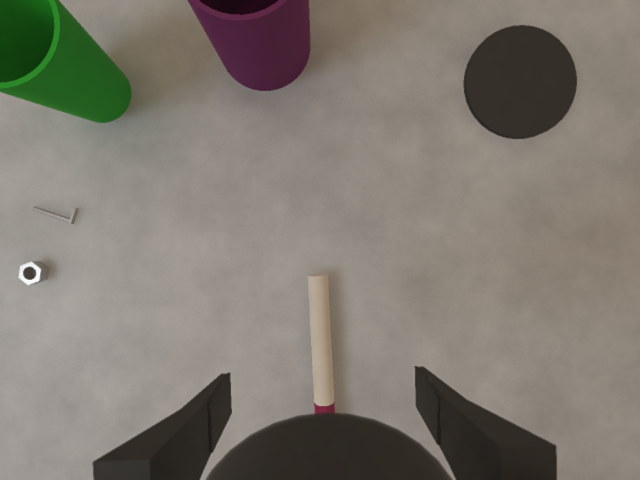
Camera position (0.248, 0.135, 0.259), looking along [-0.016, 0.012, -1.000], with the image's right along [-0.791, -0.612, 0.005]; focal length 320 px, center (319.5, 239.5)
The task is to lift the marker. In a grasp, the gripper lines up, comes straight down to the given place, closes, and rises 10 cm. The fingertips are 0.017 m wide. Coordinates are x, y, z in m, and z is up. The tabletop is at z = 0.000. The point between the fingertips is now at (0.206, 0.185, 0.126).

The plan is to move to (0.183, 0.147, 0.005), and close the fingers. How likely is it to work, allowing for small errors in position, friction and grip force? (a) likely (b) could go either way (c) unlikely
c

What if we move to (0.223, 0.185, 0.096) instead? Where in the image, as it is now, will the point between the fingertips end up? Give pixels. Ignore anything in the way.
(296, 341)

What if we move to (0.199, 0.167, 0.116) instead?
(360, 357)
